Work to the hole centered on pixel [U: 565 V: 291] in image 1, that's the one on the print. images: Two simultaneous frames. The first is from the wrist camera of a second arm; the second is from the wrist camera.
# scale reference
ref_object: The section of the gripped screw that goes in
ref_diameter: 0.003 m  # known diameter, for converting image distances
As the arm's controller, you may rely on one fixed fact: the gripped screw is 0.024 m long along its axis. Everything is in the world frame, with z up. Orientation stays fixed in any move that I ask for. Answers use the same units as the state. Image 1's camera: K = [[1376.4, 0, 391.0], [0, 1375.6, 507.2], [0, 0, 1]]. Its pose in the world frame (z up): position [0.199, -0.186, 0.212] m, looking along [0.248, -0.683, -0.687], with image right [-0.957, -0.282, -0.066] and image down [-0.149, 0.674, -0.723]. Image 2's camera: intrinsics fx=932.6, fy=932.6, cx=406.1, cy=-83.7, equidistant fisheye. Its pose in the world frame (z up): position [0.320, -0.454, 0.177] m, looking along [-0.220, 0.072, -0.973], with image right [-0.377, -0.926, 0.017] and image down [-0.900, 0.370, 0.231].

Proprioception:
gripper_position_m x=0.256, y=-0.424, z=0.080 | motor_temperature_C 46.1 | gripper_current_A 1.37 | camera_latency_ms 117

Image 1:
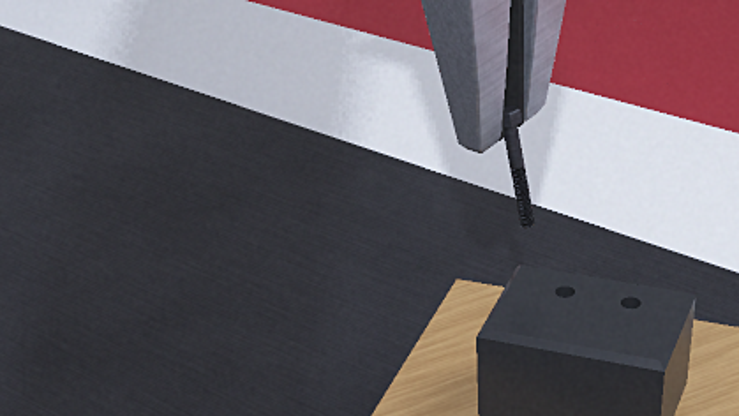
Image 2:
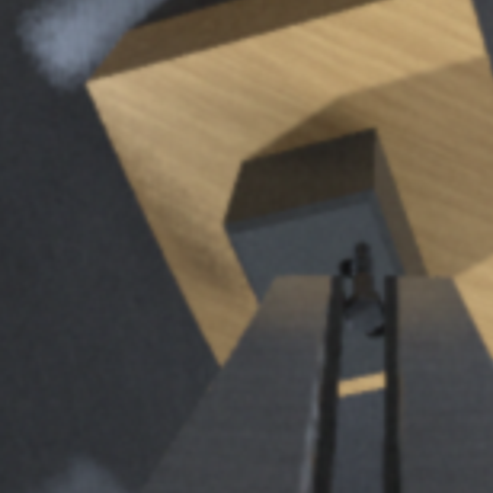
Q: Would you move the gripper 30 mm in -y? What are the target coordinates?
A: x=0.256, y=-0.454, z=0.080

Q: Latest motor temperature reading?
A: 46.1 C

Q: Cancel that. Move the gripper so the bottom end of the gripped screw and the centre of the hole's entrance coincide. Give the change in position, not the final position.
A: x=-0.009, y=0.006, z=-0.011
